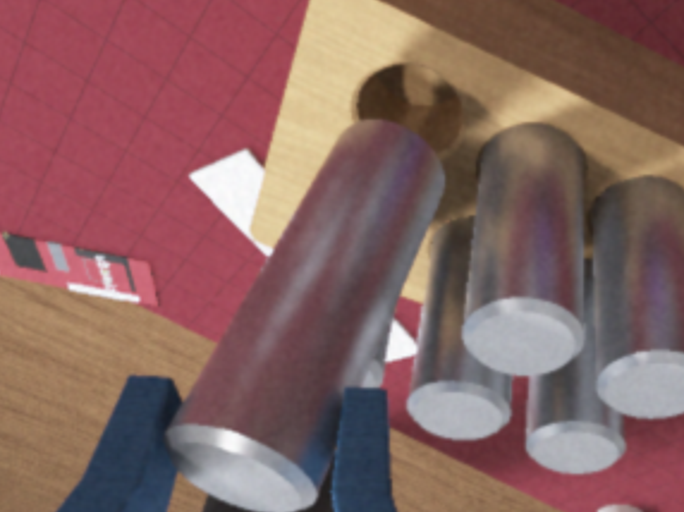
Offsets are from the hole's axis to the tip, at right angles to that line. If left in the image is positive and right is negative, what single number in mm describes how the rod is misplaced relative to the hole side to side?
+2 mm
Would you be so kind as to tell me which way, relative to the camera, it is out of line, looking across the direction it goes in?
Toward the camera
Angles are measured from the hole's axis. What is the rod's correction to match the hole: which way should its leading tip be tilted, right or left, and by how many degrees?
Left, 10 degrees
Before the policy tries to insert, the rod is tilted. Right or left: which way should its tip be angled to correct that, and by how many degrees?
Left, 10 degrees
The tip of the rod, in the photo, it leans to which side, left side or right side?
right
